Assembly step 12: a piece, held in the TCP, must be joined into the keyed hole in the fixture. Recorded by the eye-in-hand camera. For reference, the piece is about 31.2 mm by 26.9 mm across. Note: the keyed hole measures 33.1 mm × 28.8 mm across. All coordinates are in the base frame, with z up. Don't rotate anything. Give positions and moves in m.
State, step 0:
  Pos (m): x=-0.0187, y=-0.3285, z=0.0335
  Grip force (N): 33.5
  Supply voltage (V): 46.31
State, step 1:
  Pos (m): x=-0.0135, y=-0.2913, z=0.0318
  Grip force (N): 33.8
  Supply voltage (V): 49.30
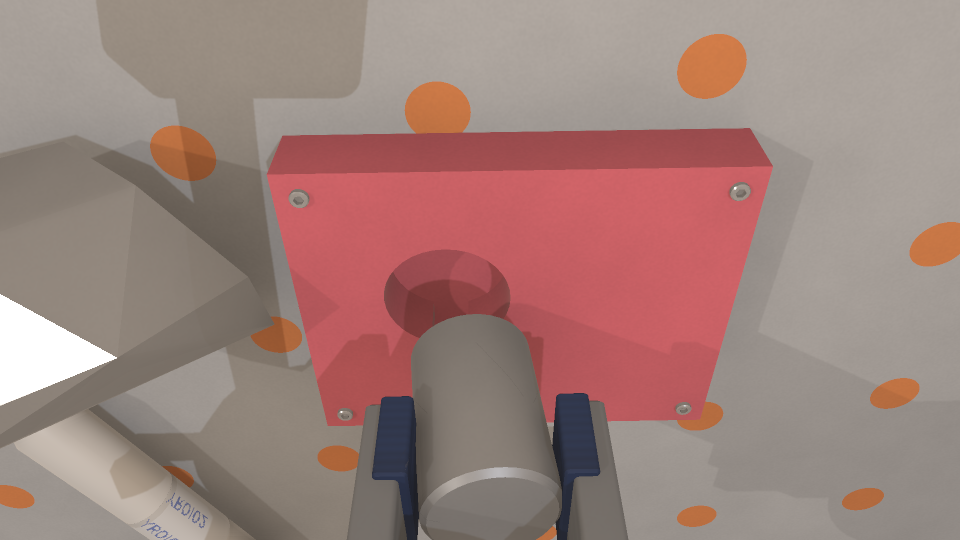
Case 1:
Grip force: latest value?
33.8 N
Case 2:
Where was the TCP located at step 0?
x=-0.0187, y=-0.3285, z=0.0335
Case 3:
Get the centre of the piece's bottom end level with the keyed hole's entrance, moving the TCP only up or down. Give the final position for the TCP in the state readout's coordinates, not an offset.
x=-0.0135, y=-0.2913, z=0.0236
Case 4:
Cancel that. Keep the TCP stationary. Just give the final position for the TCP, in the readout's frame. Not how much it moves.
x=-0.0135, y=-0.2913, z=0.0318
